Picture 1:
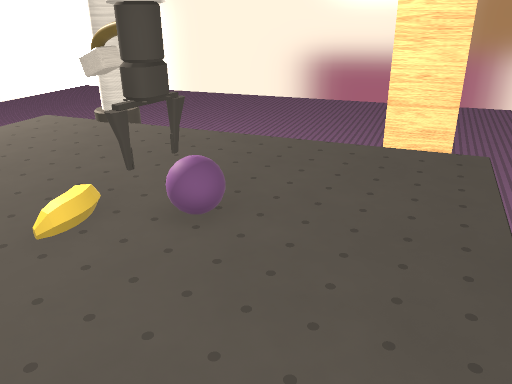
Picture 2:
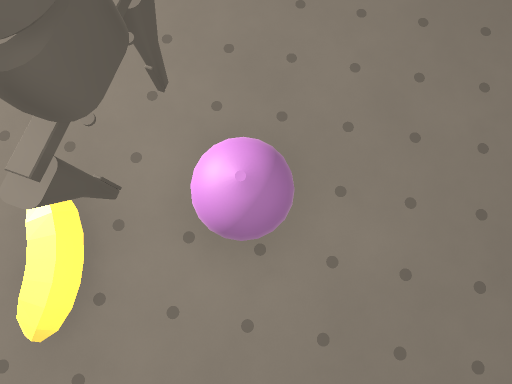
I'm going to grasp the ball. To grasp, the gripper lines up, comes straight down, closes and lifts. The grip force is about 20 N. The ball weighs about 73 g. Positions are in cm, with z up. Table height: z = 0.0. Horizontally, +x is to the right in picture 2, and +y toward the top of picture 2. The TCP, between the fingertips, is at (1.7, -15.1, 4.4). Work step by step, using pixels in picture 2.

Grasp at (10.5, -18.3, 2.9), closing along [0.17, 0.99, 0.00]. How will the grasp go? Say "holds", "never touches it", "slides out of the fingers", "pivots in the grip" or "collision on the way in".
Open fingertips: (283, 248) and (298, 150)
Their height above the table: 2.9 cm
Way in: clear.
The fingers overlap it by 1.5 cm from their tips.
They meet a corner or a slope.
That's too steep for friction to hold.
Answer: slides out of the fingers
